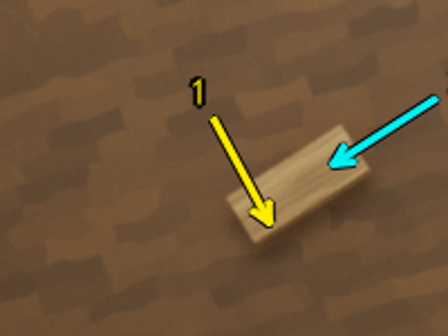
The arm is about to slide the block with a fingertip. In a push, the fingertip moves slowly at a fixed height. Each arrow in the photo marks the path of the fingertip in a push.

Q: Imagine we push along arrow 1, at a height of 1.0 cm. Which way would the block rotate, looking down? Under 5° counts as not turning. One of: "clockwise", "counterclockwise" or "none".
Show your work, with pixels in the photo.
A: The push goes from (213, 119) to (269, 222).
In the photo, it goes mostly down.
The center of mass is at (300, 185).
The push's line passes left of the center of mass.
Pushing down, left of the center of mass, turns it counterclockwise.
Answer: counterclockwise
